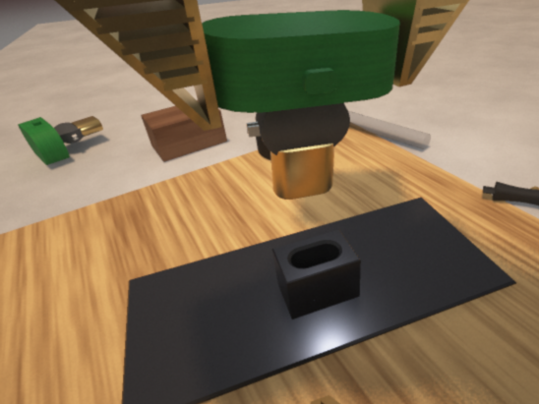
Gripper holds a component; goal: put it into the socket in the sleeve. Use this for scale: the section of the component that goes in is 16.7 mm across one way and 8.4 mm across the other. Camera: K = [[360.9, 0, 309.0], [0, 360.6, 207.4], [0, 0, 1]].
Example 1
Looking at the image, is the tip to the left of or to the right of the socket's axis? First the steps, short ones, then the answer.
Tip at [303, 188], socket at [315, 253]
Gap along the axis ≈ 29.8 mm
Pushed straight in, it lands at [309, 264]
Its miss has a component of 6.1 px to the left
Scale that way ≈ 3.02 px/mm
Offset = 6.1 / 3.02 = 2.0 mm
=> left
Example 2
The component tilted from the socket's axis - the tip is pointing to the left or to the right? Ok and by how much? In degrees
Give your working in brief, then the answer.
Tip at [303, 188]
30 mm back along its center line: [302, 79]
If it were straight, that would be at [293, 78]
The difference has a component of 8.9 px to the right
At about 4.43 px/mm, that's 8.9 / 4.43 = 2.0 mm
Its back end leans asin(2.0 / 30) = 4° that way, so its tip points to the left
=> 4 degrees left
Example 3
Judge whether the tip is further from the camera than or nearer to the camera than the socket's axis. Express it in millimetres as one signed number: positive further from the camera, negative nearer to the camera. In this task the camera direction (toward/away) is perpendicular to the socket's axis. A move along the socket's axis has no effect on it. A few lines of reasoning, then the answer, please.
Tip at [303, 188], socket at [315, 253]
Gap along the axis ≈ 29.8 mm
Pushed straight in, it lands at [309, 264]
Its miss has a component of 10.6 px nearer to the camera
Scale that way ≈ 2.15 px/mm
Offset = 10.6 / 2.15 = 4.9 mm
=> -4.9
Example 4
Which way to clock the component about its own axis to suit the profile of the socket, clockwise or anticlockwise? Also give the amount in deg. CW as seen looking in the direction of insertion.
3 degrees anticlockwise
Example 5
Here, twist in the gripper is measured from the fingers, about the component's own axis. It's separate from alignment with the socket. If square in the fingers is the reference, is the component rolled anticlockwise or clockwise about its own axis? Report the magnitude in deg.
6 degrees clockwise
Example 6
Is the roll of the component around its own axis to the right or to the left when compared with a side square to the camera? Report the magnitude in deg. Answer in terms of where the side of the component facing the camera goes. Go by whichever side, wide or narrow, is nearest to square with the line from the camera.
16 degrees right
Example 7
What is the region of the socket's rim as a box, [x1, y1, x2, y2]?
[290, 241, 339, 266]
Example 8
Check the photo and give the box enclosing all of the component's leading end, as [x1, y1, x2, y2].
[274, 178, 330, 199]
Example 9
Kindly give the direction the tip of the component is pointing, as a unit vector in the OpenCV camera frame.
[-0.01, 0.79, 0.62]
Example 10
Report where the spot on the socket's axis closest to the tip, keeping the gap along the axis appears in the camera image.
[309, 178]
